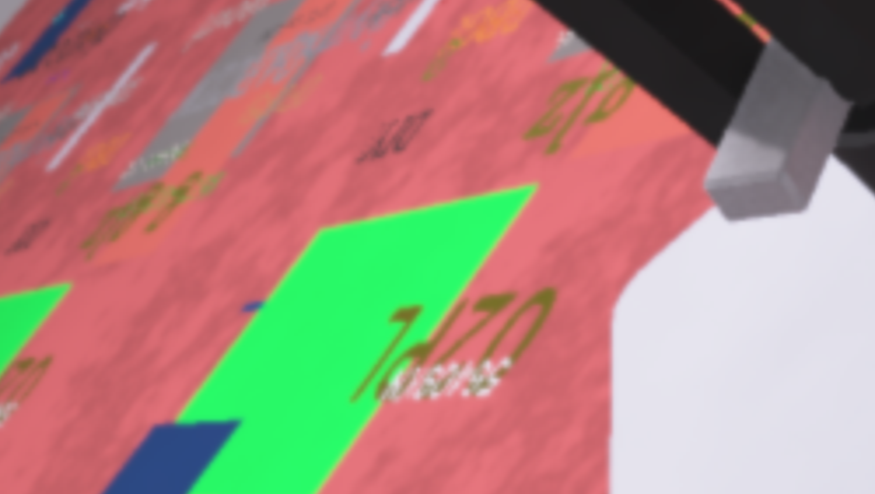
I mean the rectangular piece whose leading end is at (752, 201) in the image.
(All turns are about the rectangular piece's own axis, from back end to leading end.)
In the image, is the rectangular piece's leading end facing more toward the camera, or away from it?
Toward
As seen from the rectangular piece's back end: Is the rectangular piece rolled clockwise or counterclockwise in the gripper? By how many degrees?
Counterclockwise, 18.3°
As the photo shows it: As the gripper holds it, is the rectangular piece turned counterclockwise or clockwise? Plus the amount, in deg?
Clockwise, 18.3°
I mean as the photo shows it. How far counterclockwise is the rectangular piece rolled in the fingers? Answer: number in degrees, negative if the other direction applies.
-18.3
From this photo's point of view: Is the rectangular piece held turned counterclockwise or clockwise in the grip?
Clockwise
